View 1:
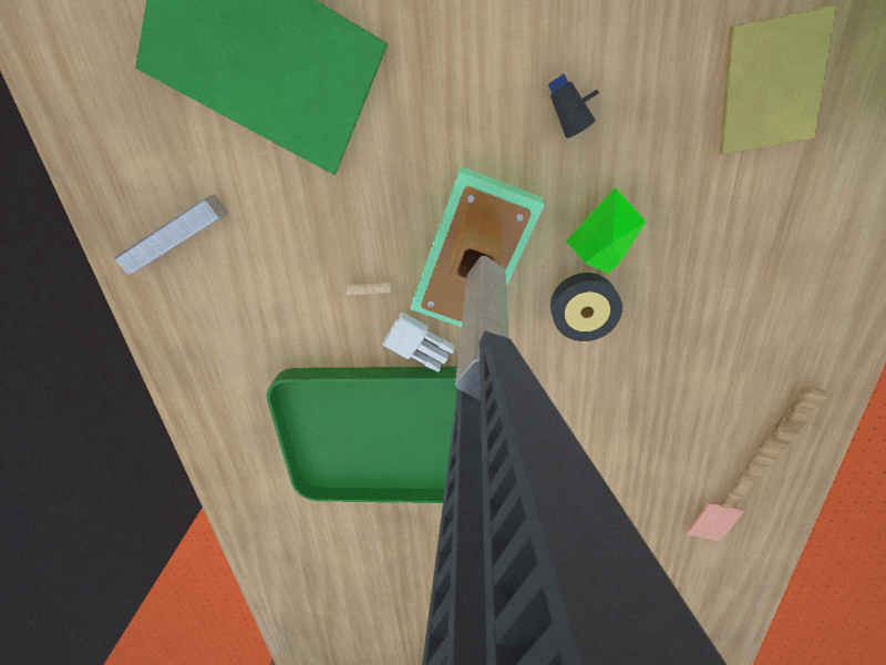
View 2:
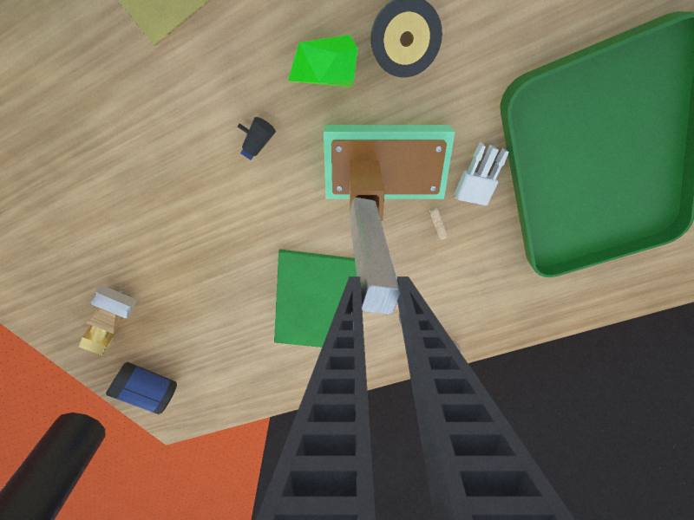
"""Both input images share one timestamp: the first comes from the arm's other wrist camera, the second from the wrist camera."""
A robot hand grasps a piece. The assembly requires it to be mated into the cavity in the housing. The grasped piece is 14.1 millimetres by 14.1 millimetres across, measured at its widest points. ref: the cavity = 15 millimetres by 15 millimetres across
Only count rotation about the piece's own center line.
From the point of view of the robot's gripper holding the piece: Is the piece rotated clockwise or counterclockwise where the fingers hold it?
clockwise
